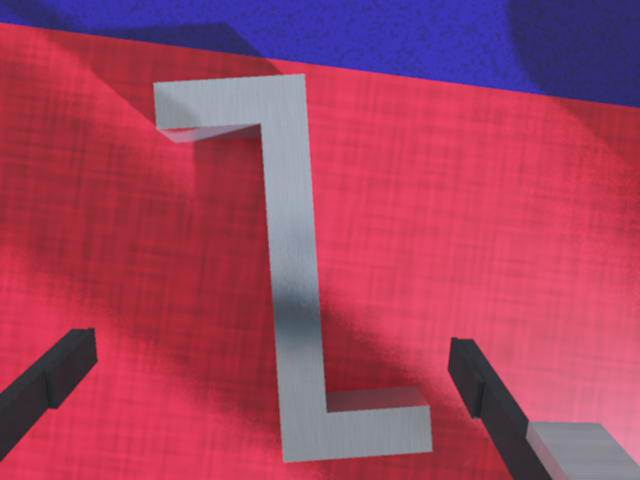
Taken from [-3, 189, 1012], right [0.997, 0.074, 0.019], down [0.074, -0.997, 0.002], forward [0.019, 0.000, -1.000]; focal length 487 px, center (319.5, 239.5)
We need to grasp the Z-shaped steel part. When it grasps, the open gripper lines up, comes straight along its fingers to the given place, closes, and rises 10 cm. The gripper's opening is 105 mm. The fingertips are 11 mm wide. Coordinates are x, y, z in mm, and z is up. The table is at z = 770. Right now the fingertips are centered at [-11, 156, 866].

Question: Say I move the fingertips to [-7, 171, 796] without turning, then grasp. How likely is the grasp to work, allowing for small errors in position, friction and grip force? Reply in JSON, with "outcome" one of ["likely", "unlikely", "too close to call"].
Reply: {"outcome": "too close to call"}

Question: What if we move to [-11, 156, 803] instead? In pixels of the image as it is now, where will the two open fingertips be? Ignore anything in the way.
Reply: [162, 312] and [406, 319]

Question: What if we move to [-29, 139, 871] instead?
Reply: [24, 402] and [389, 410]
